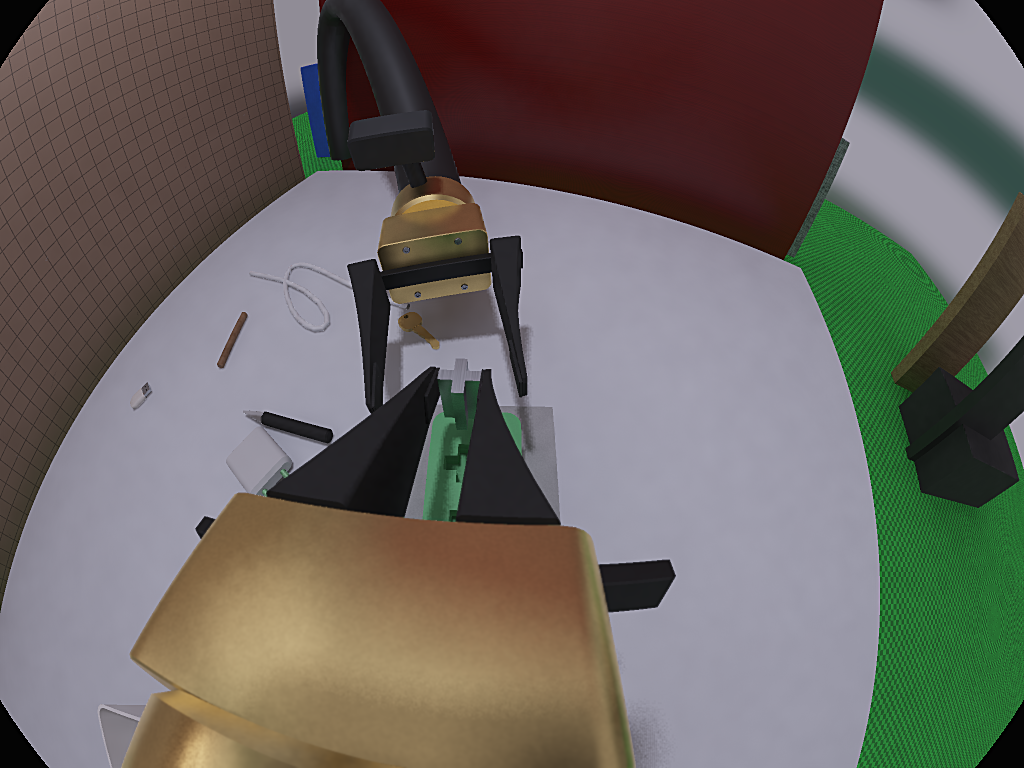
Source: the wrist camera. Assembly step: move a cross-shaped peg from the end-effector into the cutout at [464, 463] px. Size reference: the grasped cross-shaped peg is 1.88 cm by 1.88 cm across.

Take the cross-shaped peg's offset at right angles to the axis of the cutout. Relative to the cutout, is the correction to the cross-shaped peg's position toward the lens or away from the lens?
Toward the lens
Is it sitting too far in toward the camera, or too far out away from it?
Too far out away from it
